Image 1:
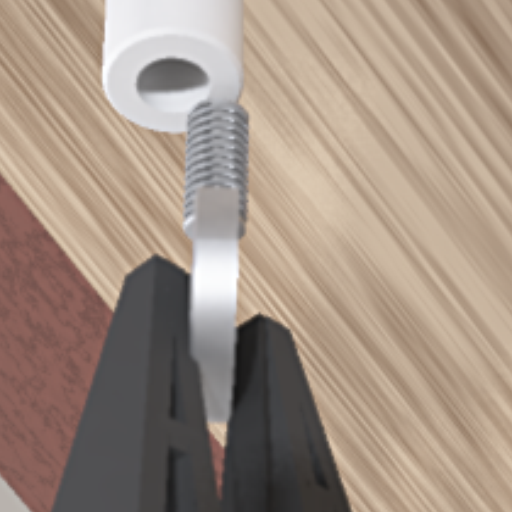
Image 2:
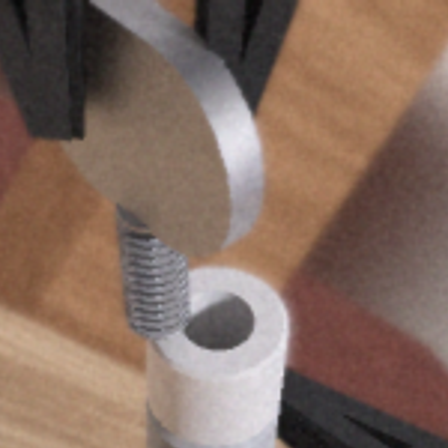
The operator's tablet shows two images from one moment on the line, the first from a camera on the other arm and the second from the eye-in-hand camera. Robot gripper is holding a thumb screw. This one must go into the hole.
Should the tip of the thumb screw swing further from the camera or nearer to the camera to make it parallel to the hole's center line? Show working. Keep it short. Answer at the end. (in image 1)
If it were straight, the thumb screw would be seen about 48° from end-on
It's seen about 54° from end-on
Its tail end leans 54 - 48 = 6° further from the camera, so its tip points nearer to the camera
=> further
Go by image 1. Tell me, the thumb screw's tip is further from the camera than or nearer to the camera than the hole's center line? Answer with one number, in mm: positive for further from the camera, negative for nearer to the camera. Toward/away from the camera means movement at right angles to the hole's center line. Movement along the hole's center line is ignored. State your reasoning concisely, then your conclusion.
Image 1: tip at x=218, y=116, hole at x=173, y=85
Image 2: tip at x=158, y=318, hole at x=217, y=320
Let g be the gap along the axis, d the offset away from image 1's camera, and s the offset to the right in image 1
s ≈ 4.2 mm
In image 1 it looks 2.5 mm out along the axis: 0.73 g + 0.68 d - 0.02 s = 2.5
In image 2 it looks -5.3 mm across the axis (right is positive): -0.7 d - 0.72 s = -5.3
Solving: g = 0.5 mm, d = 3.3 mm
=> +3.3
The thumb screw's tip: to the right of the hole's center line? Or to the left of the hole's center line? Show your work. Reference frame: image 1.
Tip at x=218, y=116, hole at x=173, y=85
Gap along the axis ≈ 0.4 mm
Pushed straight in, it lands at x=218, y=113
Its miss has a component of 45.4 px to the right
Scale that way ≈ 10.86 px/mm
Offset = 45.4 / 10.86 = 4.2 mm
=> right
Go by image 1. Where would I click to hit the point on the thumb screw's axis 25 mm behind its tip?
x=211, y=363
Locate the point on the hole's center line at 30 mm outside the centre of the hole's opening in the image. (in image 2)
x=234, y=16
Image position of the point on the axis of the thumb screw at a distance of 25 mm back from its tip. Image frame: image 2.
x=138, y=52
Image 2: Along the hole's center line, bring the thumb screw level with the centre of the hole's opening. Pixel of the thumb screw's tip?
x=158, y=321
